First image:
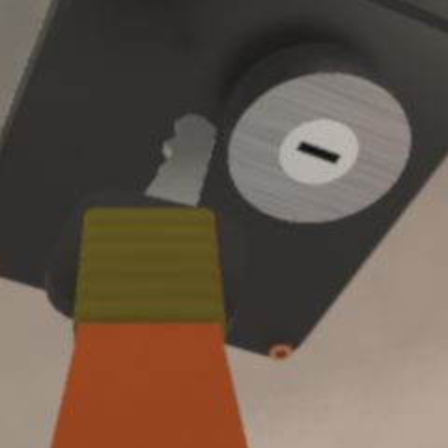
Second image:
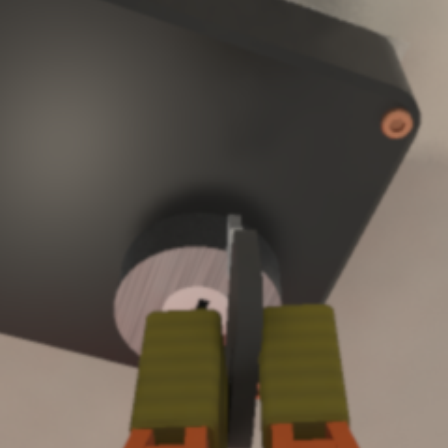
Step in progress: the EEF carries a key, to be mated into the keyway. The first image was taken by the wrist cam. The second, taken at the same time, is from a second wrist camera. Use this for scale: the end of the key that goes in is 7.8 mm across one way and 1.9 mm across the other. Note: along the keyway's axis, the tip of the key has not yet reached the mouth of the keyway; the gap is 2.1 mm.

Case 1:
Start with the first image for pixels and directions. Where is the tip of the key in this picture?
[195, 120]
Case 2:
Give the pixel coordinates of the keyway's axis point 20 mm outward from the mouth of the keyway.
[341, 226]
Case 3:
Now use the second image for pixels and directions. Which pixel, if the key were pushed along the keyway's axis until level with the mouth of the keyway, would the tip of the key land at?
[233, 216]
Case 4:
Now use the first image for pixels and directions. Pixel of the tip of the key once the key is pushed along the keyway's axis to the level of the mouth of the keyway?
[194, 113]
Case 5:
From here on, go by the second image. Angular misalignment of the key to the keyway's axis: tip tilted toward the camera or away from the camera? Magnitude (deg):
12° away
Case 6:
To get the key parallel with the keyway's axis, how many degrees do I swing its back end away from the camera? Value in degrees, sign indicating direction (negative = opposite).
12
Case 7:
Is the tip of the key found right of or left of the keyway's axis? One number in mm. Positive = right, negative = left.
6
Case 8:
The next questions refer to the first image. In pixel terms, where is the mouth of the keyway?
[318, 152]
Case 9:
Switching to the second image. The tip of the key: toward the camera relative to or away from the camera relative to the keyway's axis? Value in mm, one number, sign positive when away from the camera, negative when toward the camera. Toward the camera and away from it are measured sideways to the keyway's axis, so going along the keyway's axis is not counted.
-23
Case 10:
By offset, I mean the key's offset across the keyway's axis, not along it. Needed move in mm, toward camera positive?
-23 mm
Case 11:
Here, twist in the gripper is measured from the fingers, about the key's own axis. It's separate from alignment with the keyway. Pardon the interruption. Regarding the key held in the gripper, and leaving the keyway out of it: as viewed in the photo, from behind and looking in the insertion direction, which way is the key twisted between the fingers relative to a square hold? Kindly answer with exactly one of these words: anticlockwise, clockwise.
clockwise
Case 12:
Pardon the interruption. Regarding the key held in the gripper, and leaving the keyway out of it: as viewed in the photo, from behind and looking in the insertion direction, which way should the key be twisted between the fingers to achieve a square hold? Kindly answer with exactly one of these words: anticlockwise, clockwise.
anticlockwise
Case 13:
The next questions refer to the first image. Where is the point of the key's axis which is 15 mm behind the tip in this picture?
[179, 168]
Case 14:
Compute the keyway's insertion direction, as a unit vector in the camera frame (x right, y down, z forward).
[0.00, -0.55, 0.84]
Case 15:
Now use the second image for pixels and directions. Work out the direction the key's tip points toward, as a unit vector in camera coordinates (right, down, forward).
[-0.04, -0.36, 0.93]
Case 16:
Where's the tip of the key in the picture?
[233, 223]
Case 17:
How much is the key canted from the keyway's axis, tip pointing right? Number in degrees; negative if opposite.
-1
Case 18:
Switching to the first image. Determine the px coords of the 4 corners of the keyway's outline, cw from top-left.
[301, 140], [341, 155], [335, 164], [295, 149]
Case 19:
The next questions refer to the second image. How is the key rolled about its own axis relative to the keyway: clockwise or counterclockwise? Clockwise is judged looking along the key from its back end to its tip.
counterclockwise
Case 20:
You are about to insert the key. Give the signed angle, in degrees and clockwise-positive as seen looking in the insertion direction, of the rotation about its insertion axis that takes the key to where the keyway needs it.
+16°
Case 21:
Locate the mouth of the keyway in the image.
[198, 314]
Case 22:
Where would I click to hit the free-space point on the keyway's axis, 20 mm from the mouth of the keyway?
[192, 393]
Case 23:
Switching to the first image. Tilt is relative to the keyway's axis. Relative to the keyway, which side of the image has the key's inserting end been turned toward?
Right
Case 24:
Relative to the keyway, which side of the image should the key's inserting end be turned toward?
Left
